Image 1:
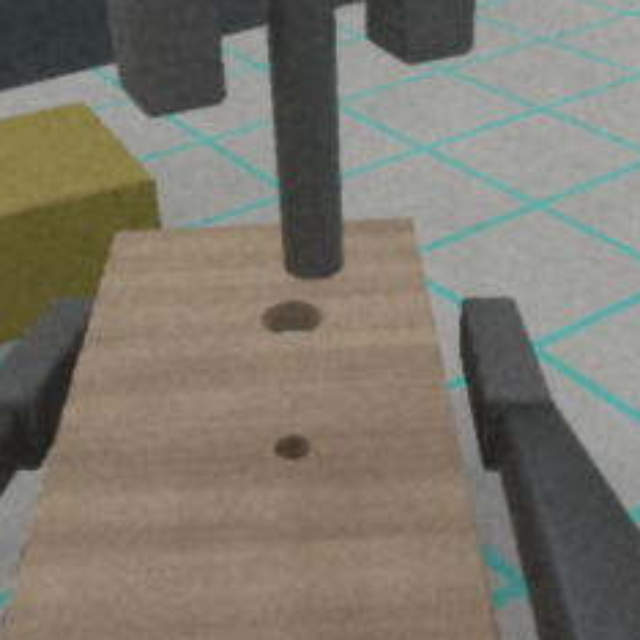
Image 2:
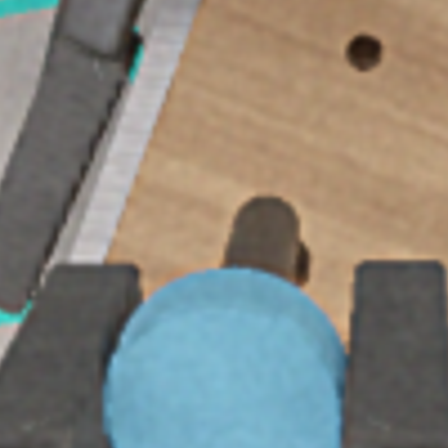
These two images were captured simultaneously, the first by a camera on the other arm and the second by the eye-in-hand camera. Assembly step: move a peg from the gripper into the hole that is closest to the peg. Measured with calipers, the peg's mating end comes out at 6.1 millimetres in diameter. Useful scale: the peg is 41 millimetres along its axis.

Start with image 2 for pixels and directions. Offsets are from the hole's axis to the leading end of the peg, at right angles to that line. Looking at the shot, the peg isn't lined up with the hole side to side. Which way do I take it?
Right
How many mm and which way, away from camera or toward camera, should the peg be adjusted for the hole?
7 mm away from the camera.
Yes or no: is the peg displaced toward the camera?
Yes
